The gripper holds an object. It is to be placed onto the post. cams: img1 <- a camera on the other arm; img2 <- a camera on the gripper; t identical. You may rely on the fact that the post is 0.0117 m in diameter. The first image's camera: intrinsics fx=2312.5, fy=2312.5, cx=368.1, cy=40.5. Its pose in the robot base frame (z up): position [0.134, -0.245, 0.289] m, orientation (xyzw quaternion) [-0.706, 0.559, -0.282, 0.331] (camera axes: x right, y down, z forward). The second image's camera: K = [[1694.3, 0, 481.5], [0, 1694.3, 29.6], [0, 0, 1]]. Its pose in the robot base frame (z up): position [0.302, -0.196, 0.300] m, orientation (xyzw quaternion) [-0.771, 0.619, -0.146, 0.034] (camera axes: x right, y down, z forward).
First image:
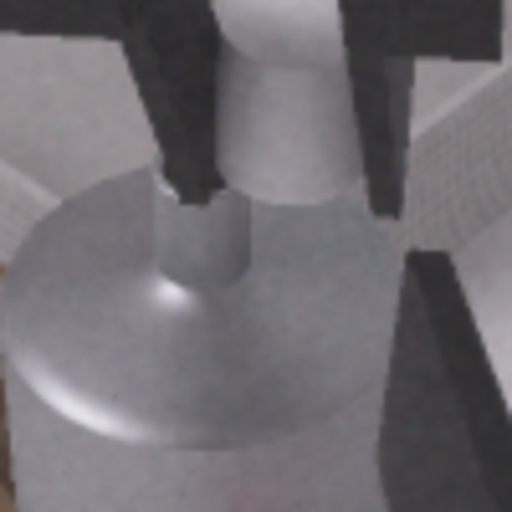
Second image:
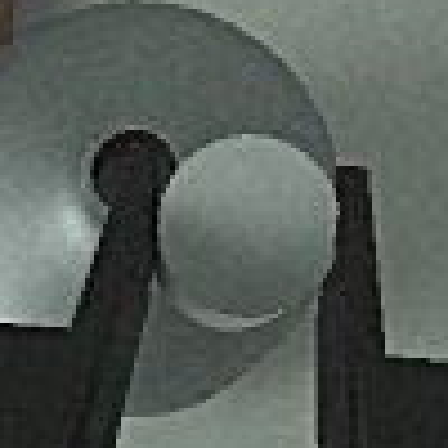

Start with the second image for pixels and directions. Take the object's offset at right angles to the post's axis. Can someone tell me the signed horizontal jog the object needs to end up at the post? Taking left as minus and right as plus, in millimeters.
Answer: -10.8 mm

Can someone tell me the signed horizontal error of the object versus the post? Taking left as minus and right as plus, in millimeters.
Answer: +10.8 mm

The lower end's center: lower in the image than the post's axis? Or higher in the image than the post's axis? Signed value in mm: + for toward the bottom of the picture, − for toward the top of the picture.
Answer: 9.3

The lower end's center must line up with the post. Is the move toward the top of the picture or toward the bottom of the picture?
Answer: up
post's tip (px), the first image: (201, 166)
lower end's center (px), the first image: (290, 154)
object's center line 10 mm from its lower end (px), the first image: (294, 86)
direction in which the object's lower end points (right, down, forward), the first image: [-0.07, 0.78, 0.62]
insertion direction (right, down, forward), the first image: [-0.03, 0.78, 0.62]
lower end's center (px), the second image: (232, 246)
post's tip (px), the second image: (134, 171)
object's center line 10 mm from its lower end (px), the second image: (241, 236)
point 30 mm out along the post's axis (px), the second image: (130, 123)
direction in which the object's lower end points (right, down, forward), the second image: [-0.22, 0.23, 0.95]
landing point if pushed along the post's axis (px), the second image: (228, 257)
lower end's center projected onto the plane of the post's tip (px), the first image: (289, 223)
